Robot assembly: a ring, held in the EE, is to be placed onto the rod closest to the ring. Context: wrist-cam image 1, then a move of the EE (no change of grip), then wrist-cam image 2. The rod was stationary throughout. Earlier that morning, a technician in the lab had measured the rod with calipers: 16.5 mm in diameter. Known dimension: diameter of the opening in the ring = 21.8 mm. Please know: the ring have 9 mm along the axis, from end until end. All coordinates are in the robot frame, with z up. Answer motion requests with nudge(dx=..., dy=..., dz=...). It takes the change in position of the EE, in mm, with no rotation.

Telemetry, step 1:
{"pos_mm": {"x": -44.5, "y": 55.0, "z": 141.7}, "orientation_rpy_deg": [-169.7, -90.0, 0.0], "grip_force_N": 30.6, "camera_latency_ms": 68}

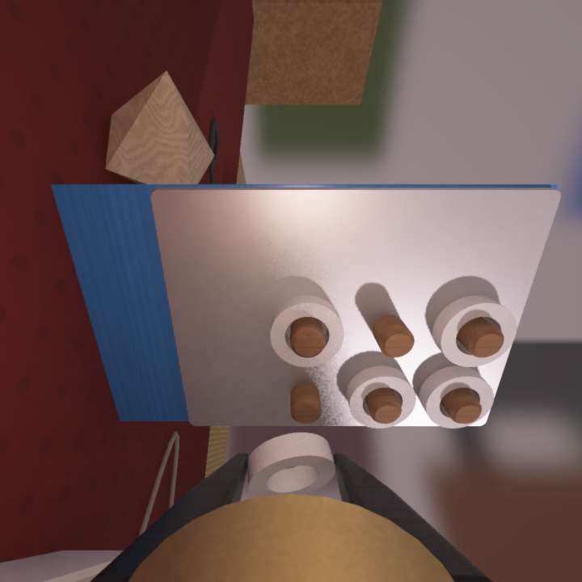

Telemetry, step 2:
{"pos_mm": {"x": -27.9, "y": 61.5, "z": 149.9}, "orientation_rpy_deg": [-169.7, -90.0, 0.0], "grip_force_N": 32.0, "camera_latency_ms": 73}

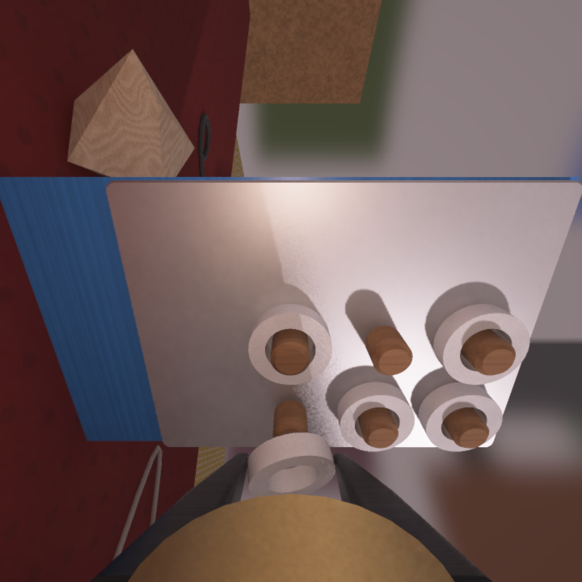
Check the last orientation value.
[-169.7, -90.0, 0.0]

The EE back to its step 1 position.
nudge(dx=-16.6, dy=-6.5, dz=-8.2)
